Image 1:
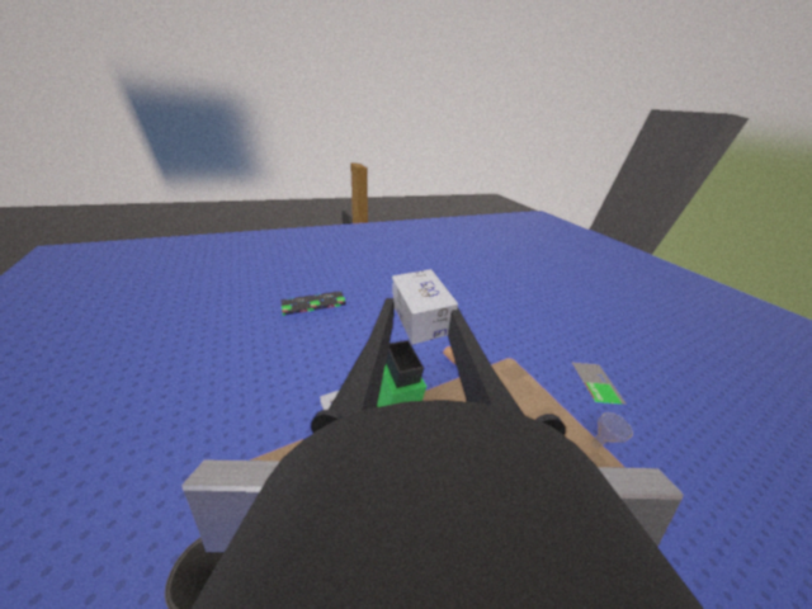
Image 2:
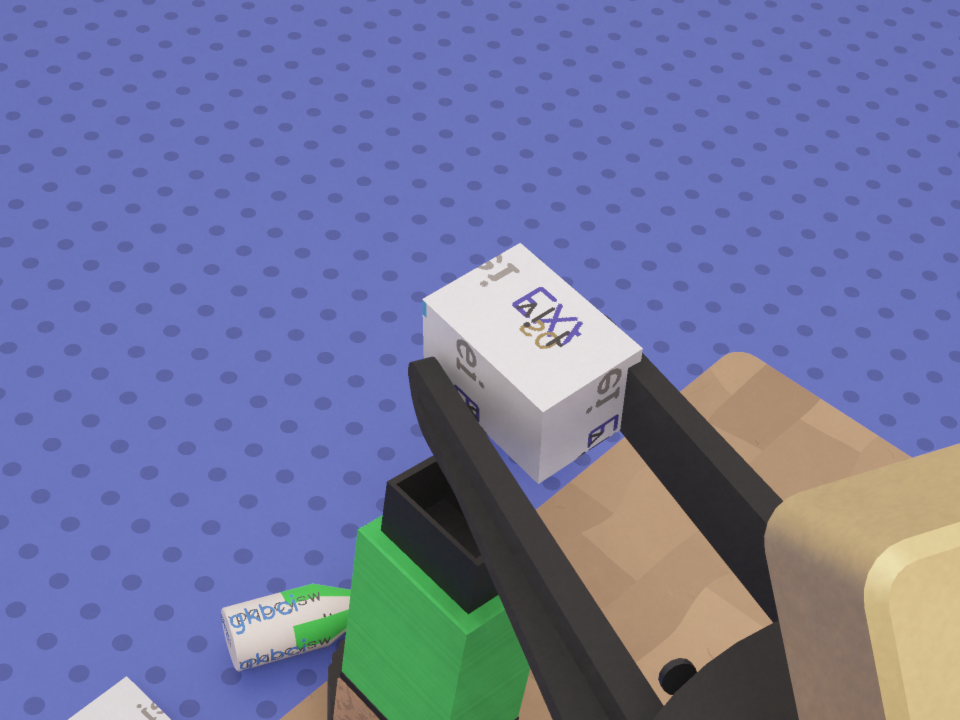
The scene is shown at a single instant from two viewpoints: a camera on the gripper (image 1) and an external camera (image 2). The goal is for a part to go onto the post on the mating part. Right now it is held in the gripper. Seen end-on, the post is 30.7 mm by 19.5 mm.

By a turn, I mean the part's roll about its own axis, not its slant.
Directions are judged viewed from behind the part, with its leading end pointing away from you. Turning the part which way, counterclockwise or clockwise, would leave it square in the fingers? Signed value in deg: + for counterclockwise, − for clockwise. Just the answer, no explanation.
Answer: -20
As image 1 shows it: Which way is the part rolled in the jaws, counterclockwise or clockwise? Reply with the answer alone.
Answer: Counterclockwise
